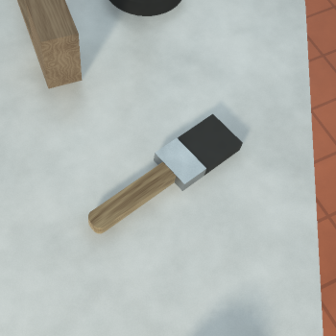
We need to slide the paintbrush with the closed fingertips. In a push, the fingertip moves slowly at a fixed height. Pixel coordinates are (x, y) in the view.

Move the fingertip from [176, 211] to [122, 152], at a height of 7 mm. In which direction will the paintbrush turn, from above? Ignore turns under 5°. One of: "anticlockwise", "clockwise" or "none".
clockwise
